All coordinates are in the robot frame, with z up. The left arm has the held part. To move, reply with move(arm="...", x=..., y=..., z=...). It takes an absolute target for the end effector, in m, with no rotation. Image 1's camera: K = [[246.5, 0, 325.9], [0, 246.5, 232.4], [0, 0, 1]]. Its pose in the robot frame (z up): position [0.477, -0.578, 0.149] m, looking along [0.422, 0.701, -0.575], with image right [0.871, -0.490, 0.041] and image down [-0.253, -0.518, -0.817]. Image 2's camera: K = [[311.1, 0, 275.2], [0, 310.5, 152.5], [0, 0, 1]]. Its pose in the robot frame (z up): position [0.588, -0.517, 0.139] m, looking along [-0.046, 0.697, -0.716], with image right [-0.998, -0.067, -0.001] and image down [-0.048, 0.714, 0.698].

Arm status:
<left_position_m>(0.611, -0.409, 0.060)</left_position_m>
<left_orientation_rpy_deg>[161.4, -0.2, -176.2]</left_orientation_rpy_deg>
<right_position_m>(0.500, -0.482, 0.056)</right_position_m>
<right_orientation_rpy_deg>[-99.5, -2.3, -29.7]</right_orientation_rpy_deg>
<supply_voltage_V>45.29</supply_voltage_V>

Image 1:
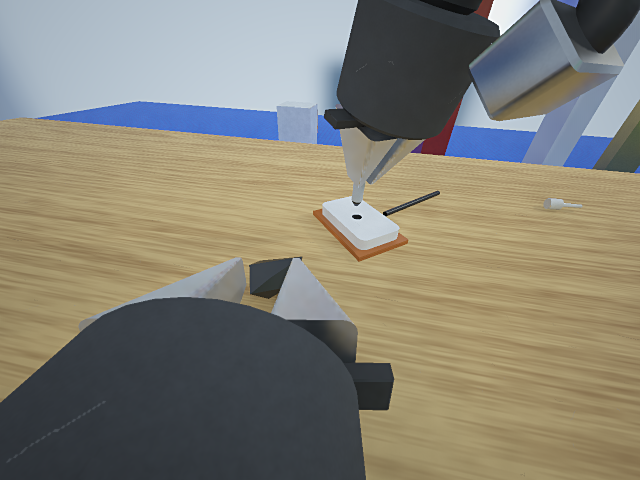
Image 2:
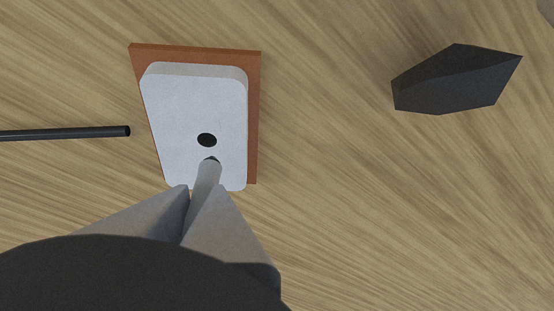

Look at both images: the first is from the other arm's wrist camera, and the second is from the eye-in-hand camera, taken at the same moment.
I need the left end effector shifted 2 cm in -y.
move(arm="left", x=0.611, y=-0.429, z=0.060)
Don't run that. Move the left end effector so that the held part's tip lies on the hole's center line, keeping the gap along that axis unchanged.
move(arm="left", x=0.616, y=-0.406, z=0.060)
